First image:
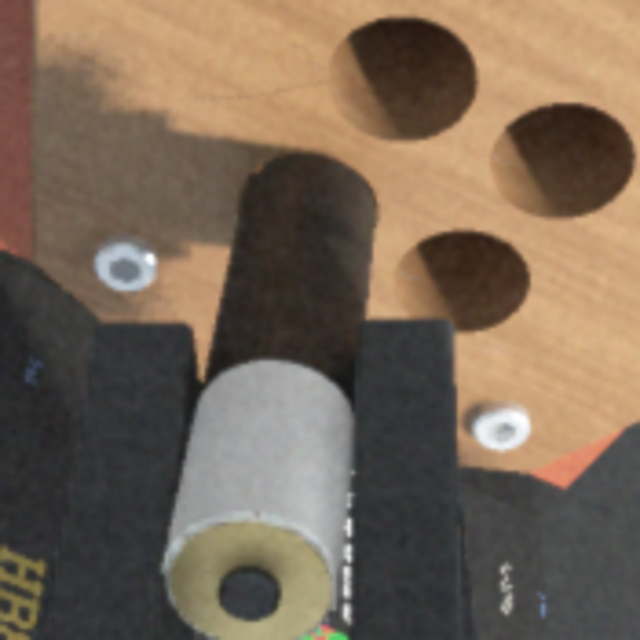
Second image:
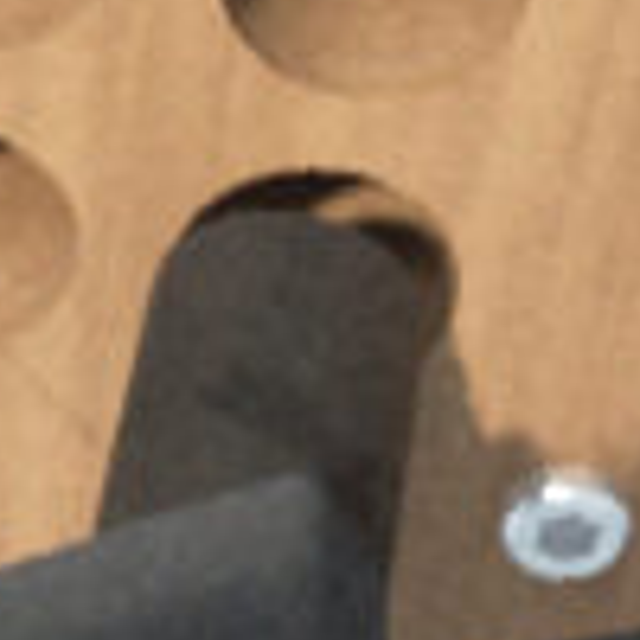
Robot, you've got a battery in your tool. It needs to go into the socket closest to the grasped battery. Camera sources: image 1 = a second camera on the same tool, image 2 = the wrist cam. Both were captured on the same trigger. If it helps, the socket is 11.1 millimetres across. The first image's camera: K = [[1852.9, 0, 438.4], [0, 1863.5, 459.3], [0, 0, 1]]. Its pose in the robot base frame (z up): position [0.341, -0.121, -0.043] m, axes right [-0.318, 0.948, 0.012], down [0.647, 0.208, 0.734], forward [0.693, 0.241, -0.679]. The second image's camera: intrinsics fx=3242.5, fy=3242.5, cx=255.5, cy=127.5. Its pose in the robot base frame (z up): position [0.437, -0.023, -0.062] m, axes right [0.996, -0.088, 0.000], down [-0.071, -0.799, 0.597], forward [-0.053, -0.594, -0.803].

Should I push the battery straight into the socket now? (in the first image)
Not yet. Tilt the battery's rear end 2.9° to the right and 10.0° further from the camera, pivoting on its tip. Shift the battery 0.8 mm further from the camera. Then slide it straight in.
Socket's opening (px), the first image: x=307, y=211
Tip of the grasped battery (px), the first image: x=309, y=211
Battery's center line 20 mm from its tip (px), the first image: x=286, y=356
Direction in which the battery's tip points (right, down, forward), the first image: [0.02, -0.60, 0.80]
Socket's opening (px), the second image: x=312, y=285
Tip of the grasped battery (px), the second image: x=291, y=305
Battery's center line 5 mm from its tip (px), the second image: x=271, y=403
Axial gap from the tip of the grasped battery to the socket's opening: 1.0 mm
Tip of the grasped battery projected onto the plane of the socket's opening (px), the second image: x=290, y=288
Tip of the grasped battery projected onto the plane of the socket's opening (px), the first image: x=309, y=203
